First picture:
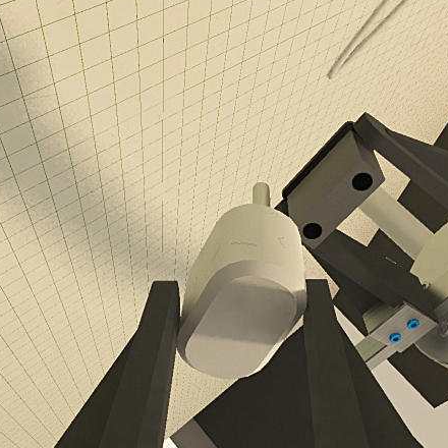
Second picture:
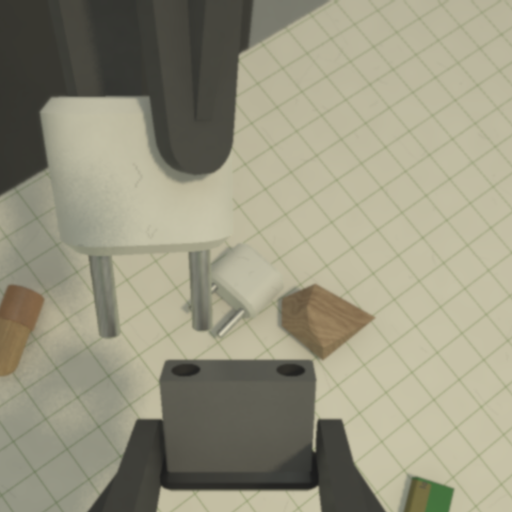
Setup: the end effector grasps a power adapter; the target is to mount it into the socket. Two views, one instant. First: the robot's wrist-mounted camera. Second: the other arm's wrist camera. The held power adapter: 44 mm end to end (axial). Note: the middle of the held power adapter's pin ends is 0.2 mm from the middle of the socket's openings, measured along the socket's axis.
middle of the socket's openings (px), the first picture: [336, 207]
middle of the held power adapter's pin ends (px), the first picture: [244, 217]
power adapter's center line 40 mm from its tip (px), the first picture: [240, 319]
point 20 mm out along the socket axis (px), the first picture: [347, 251]
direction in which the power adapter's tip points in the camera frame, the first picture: [-0.01, -0.56, 0.83]
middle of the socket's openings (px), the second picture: [238, 370]
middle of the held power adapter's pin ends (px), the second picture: [157, 332]
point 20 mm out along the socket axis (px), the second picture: [236, 261]
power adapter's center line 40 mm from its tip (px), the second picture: [139, 120]
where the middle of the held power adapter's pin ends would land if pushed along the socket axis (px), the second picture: [157, 333]
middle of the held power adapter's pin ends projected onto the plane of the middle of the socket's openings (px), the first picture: [244, 216]

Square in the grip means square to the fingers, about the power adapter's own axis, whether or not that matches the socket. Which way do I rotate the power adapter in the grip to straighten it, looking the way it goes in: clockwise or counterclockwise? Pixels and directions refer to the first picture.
counterclockwise

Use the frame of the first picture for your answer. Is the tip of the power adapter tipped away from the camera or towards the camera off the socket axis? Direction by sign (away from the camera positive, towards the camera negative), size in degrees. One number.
+0.3

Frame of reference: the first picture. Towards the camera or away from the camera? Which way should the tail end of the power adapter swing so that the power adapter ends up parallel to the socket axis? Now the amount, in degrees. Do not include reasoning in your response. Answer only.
away, 0.3°

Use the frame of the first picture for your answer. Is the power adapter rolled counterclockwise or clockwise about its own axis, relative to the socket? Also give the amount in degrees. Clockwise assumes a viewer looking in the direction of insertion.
counterclockwise, 11.2°

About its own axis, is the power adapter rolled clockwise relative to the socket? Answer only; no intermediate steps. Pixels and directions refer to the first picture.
no

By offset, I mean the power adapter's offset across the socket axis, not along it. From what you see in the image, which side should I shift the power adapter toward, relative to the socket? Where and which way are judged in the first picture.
The right

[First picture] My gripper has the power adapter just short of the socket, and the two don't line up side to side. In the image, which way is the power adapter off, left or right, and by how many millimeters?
Left, 24 mm
